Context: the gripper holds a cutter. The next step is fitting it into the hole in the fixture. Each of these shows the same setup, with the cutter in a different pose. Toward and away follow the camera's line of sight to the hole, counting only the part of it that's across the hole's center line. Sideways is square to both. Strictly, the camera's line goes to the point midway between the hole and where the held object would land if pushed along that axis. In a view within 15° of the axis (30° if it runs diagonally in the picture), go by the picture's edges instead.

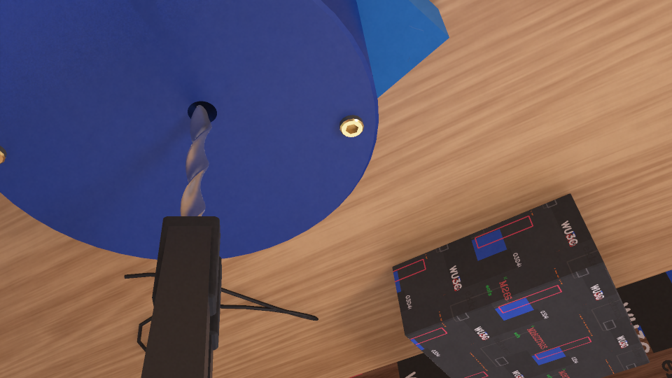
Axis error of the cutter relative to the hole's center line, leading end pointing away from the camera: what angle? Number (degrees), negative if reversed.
0
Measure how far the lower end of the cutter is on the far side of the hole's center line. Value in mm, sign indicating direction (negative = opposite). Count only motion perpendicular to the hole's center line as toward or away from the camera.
0
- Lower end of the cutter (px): (202, 113)

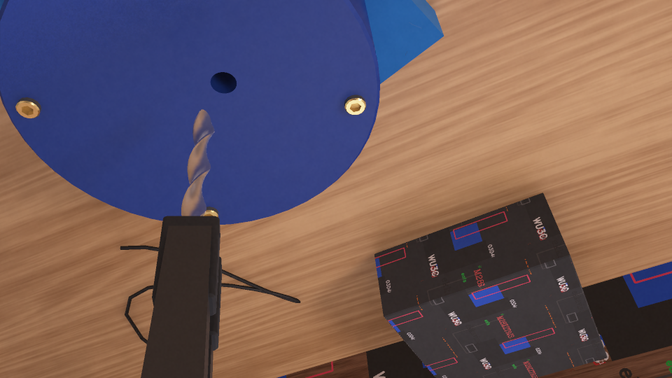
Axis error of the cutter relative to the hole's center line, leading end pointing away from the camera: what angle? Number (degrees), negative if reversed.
1
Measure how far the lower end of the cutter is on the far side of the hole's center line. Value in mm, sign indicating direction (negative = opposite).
-3
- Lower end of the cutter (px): (205, 117)

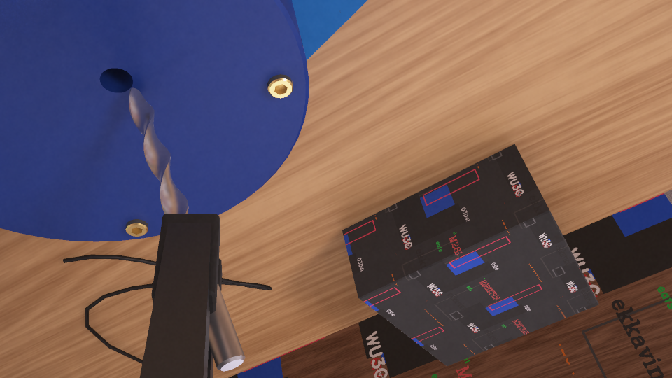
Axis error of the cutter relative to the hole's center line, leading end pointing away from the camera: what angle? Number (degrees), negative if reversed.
-4
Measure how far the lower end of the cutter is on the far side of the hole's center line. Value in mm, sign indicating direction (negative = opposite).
2
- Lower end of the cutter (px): (136, 95)

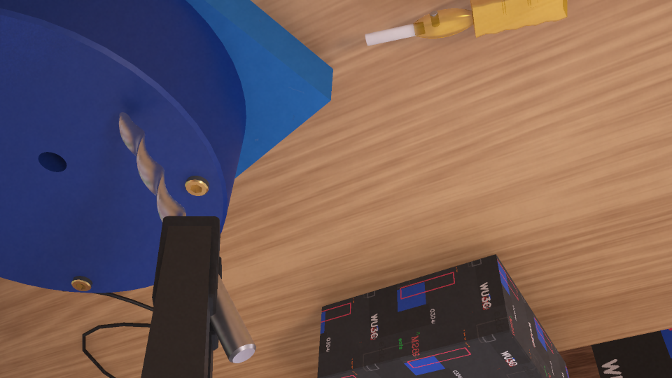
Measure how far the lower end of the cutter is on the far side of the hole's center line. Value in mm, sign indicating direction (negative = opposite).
-29
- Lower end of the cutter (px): (125, 119)

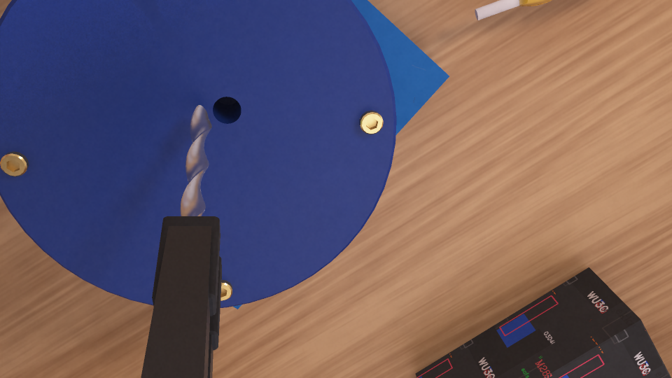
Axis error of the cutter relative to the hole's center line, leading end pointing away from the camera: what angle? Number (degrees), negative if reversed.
-22
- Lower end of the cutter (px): (202, 113)

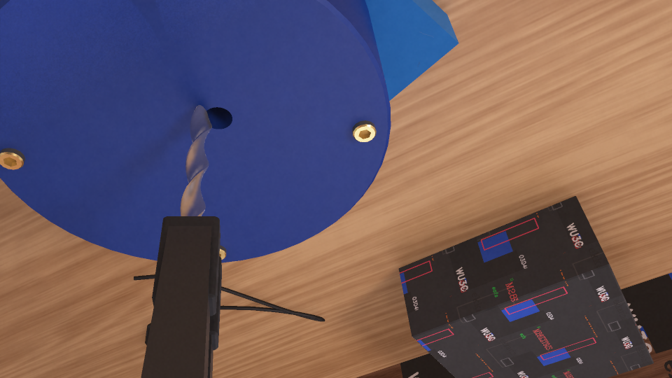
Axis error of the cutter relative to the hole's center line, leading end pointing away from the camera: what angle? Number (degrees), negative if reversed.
0
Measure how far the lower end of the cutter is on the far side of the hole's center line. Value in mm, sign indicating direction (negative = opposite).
-2
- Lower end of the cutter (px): (202, 113)

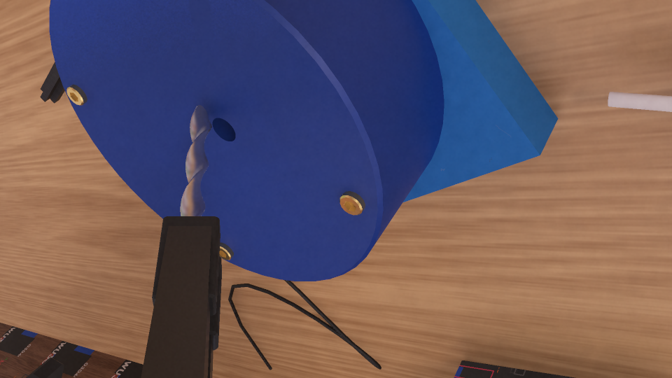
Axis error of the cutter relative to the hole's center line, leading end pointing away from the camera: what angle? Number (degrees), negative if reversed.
24
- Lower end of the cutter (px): (202, 113)

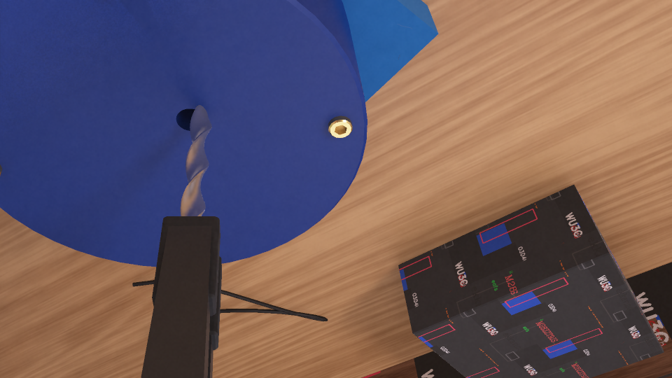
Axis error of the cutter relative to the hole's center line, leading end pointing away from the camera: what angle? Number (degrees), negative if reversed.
0
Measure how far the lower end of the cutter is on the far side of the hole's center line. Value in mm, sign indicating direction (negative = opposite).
-3
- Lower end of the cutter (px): (202, 113)
